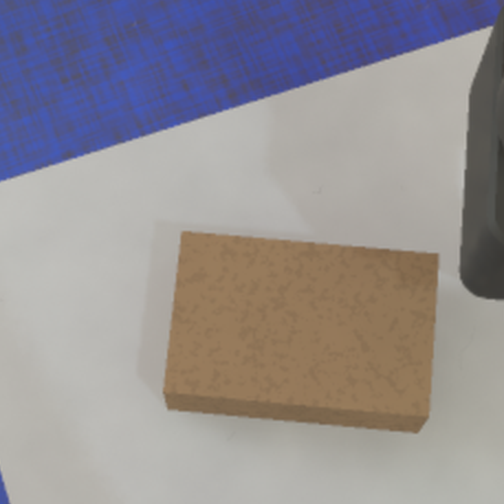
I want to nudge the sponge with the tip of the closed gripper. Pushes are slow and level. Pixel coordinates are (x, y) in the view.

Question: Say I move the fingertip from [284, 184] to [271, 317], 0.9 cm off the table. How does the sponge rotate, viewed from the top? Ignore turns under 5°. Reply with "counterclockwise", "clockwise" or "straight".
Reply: counterclockwise
